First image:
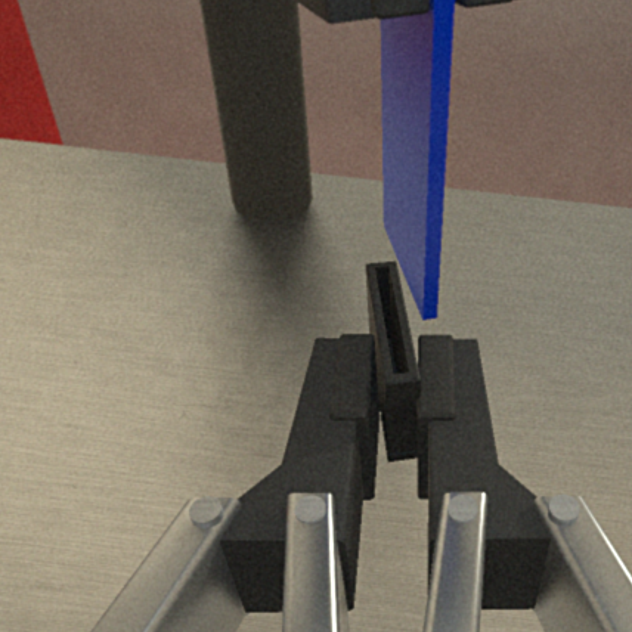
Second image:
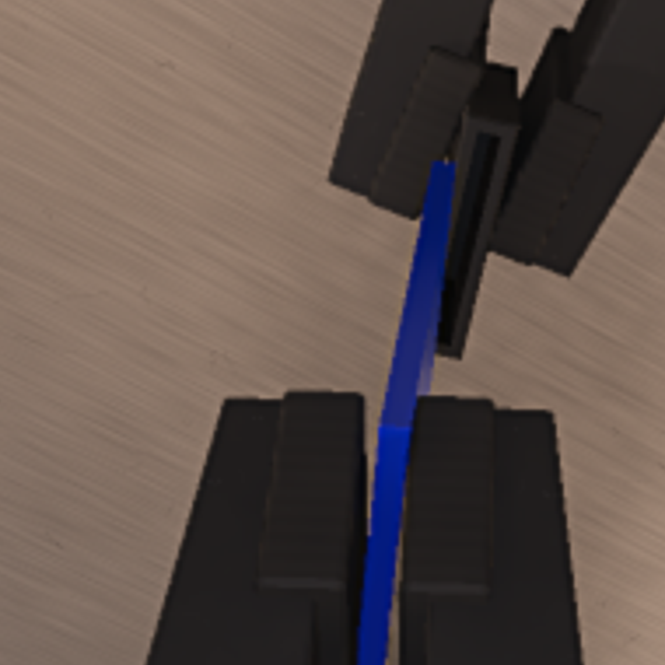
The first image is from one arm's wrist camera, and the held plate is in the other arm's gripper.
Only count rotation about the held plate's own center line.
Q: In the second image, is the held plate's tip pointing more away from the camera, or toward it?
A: Away
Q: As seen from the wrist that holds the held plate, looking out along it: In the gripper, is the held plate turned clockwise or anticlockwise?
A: Clockwise
